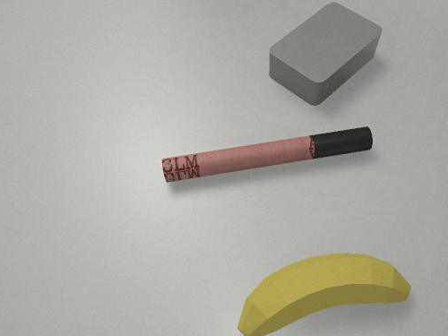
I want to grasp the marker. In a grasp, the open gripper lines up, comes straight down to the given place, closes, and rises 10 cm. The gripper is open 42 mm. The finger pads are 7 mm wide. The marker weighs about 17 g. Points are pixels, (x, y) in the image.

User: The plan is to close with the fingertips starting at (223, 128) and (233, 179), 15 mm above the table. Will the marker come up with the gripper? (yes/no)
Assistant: no
